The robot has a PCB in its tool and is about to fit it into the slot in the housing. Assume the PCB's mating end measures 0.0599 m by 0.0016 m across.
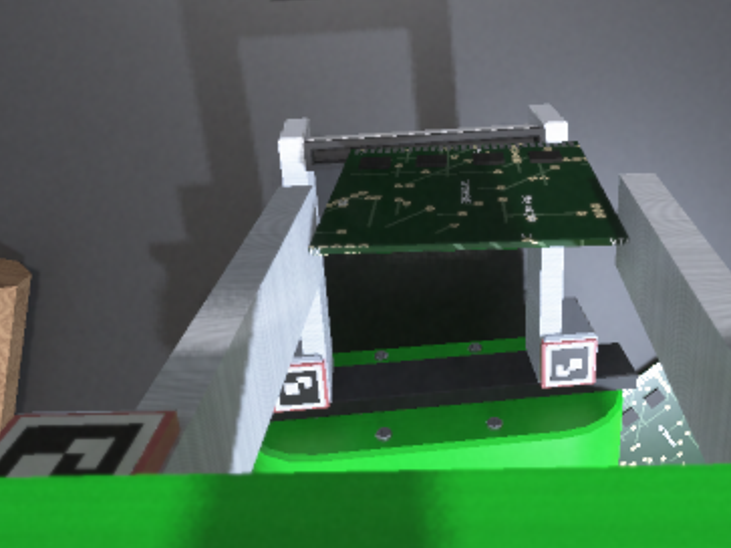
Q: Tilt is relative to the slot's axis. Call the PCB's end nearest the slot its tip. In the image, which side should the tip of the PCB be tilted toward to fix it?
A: Left
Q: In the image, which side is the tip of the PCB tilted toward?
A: Right
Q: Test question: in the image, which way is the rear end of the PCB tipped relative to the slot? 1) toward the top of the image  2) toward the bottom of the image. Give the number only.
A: 2
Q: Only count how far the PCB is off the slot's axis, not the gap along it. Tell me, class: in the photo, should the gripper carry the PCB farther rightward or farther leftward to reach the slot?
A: It should carry it farther leftward.
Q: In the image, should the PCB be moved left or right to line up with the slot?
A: Left
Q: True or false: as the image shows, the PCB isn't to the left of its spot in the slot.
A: True
